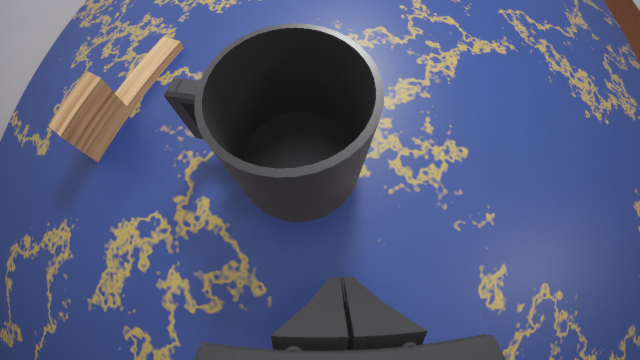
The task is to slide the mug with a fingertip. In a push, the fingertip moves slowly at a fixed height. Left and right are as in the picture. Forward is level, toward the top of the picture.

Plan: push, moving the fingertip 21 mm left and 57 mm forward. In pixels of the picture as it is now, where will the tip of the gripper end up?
[296, 160]

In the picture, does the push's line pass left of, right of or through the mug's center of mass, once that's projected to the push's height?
Through it

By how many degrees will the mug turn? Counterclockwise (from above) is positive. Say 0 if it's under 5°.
0
